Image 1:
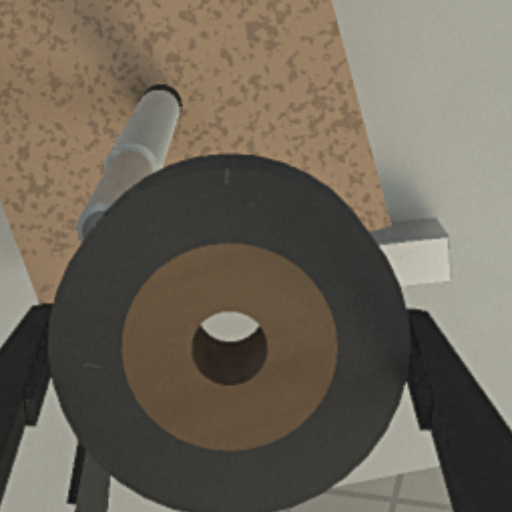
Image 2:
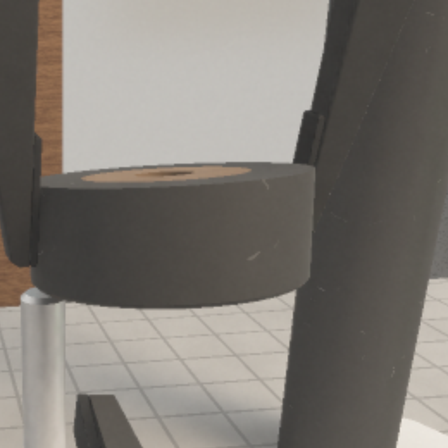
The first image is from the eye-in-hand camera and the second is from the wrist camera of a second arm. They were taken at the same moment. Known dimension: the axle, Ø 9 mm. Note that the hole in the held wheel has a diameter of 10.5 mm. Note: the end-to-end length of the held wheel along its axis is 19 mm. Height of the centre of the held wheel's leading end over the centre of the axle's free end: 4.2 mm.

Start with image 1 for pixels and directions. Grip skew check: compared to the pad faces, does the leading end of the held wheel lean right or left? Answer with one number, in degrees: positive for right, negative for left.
0
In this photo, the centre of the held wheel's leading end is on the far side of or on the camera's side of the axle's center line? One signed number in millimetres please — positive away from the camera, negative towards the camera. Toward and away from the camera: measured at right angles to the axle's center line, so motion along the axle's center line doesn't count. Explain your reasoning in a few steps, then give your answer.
Image 1: leading end at x=230, y=309, axle at x=104, y=231
Image 2: leading end at x=164, y=277, axle at x=42, y=292
Let g be the gap along the axis, d the offset away from image 1's camera, and s the offset to the right in image 1
s ≈ 21.9 mm
In image 1 it looks 3.2 mm out along the axis: 0.34 g + 0.92 d - 0.21 s = 3.2
In image 2 it looks 2.4 mm out along the axis: 0.95 g - 0.32 d + 0.03 s = 2.4
Solving: g = 4.2 mm, d = 6.9 mm
Answer: 6.9
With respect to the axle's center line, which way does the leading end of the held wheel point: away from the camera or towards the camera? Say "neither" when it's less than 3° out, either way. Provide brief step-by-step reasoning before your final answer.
Leading end at x=230, y=309
10 mm back along its center line: x=229, y=328
If it were straight, that would be at x=229, y=335
The difference has a component of 6.9 px towards the camera
At about 6.35 px/mm, that's 6.9 / 6.35 = 1.1 mm
Its back end leans asin(1.1 / 10) = 6° that way, so its leading end points away from the camera
Answer: Away
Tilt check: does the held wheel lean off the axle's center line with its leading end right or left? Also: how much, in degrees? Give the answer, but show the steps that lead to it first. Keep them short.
Leading end at x=230, y=309
10 mm back along its center line: x=229, y=328
If it were straight, that would be at x=229, y=335
The difference has a component of 1.5 px left
At about 6.83 px/mm, that's 1.5 / 6.83 = 0.2 mm
Its back end leans asin(0.2 / 10) = 1° that way, so its leading end points right
Answer: 1° right
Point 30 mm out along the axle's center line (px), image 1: x=70, y=304
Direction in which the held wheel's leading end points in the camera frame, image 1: [-0.01, -0.15, 0.99]
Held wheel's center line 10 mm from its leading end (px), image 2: x=164, y=223
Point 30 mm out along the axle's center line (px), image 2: x=41, y=136
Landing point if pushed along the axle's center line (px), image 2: x=162, y=298
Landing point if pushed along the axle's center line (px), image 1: x=230, y=299
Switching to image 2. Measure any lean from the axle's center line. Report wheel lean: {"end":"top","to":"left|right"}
{"end":"top","to":"left"}
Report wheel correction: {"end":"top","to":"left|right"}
{"end":"top","to":"right"}
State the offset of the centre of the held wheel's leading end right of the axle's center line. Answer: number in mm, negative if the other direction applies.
22.8
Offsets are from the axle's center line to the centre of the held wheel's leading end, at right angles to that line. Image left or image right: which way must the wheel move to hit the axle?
Image left
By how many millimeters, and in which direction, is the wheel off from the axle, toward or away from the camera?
3.1 mm toward the camera
